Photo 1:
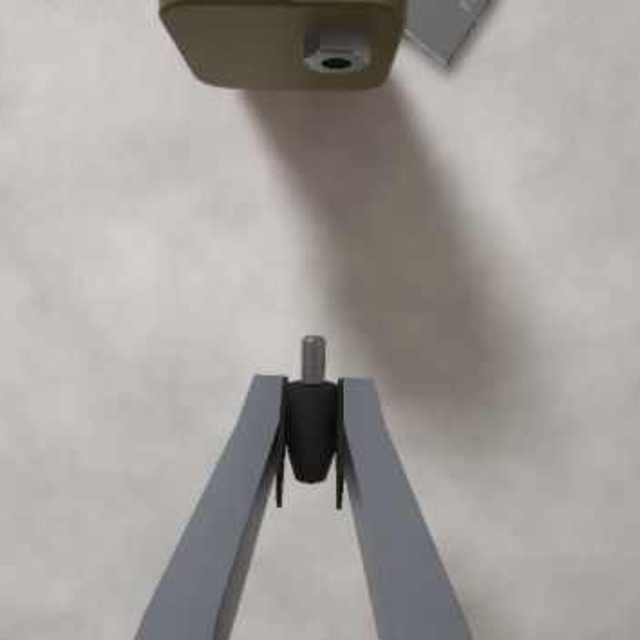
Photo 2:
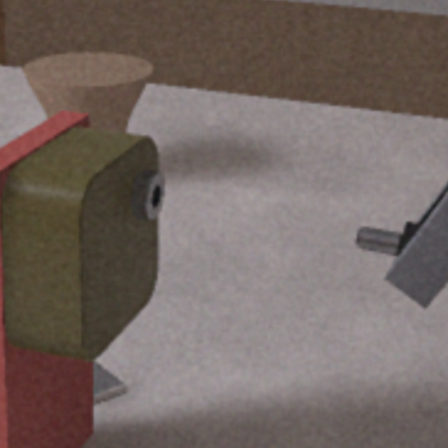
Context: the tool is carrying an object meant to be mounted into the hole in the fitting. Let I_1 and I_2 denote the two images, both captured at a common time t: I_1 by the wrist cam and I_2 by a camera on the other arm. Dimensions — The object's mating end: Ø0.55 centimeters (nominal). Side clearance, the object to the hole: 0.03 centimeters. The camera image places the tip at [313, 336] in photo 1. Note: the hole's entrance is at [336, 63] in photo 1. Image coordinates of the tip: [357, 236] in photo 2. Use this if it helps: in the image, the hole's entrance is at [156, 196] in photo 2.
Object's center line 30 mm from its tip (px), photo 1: [310, 463]
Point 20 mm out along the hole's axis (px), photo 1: [332, 174]
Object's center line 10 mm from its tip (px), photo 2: [399, 244]
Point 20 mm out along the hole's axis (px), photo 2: [230, 207]
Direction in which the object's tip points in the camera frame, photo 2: [-0.95, -0.15, 0.27]
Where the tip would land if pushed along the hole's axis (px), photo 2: [152, 206]
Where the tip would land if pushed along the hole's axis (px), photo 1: [322, 66]
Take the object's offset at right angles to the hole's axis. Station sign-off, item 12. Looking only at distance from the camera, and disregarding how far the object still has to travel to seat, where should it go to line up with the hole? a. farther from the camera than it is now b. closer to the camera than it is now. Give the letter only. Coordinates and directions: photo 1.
b
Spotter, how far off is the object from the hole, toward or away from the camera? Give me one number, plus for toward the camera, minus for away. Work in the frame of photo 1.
-2 mm
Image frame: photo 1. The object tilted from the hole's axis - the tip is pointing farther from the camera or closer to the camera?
Closer
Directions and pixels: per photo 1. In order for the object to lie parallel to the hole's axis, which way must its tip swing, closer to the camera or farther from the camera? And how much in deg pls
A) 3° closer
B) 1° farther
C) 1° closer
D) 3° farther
D
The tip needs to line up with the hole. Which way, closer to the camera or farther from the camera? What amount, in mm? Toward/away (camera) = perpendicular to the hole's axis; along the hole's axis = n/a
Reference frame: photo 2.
Farther, 2 mm
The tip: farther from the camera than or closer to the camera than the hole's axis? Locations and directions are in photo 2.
Closer
